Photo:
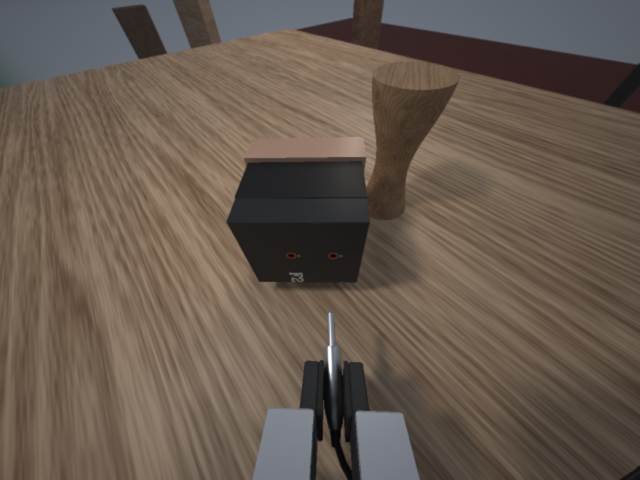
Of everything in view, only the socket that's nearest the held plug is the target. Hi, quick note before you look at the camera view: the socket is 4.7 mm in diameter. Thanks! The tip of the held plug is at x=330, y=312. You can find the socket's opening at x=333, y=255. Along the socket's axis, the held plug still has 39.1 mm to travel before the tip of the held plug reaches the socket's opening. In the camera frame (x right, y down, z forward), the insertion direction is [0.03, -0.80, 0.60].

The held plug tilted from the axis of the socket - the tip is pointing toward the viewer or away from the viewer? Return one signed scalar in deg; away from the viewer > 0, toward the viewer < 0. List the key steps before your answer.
If it were straight, the held plug would be seen about 70° from end-on
It's seen about 74° from end-on
Its tail end leans 74 - 70 = 4° away from the viewer, so its tip points toward the viewer
Final answer: -4
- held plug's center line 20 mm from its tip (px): x=332, y=352
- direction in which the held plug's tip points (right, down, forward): [-0.01, -0.84, 0.55]
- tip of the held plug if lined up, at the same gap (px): x=333, y=313
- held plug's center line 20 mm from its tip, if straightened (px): x=330, y=351
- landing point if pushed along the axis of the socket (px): x=330, y=254
